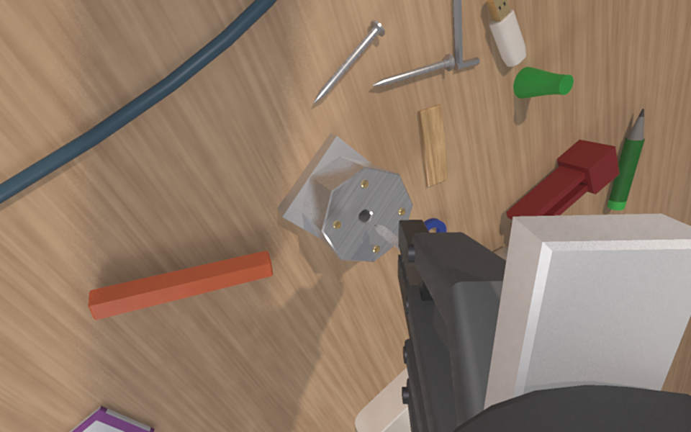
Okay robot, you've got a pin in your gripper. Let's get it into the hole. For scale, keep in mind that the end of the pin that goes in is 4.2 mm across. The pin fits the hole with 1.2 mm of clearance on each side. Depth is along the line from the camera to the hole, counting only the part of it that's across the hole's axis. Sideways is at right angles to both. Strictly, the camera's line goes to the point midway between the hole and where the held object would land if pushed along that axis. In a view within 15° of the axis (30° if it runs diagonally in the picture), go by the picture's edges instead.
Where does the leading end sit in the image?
x=374, y=225

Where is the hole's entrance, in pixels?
x=365, y=216

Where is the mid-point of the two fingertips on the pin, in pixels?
x=409, y=249

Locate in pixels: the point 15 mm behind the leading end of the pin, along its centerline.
x=390, y=236

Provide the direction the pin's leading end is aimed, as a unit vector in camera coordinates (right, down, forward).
[-0.36, -0.32, 0.88]

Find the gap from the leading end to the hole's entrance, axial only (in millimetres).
9.3

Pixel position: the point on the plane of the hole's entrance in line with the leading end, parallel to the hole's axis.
x=365, y=218

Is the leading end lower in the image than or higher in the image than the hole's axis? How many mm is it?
0.8 mm lower

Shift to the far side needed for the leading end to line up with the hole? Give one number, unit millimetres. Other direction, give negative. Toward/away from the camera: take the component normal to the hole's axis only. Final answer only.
-0.9

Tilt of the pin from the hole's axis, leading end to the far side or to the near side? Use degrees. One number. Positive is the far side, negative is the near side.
3

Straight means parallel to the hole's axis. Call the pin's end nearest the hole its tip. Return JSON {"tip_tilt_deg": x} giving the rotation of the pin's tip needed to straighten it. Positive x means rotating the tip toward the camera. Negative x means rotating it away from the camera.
{"tip_tilt_deg": 3}

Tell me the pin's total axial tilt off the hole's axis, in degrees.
3
